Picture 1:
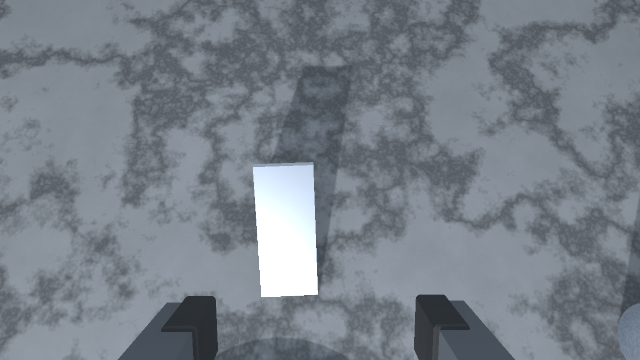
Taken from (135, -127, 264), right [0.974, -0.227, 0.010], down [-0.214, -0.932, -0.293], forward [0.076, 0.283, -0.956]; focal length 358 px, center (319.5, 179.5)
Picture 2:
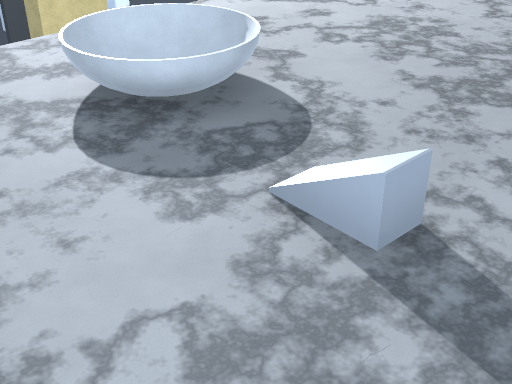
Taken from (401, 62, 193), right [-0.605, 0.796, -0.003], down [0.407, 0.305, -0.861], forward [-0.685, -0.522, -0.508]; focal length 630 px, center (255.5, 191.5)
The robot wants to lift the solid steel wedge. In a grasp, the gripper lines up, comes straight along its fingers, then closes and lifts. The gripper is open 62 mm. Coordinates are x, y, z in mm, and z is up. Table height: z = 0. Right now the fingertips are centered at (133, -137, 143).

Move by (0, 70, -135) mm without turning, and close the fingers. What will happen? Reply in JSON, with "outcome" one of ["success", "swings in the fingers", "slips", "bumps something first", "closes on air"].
{"outcome": "success"}

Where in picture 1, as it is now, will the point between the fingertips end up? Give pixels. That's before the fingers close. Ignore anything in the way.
(295, 206)
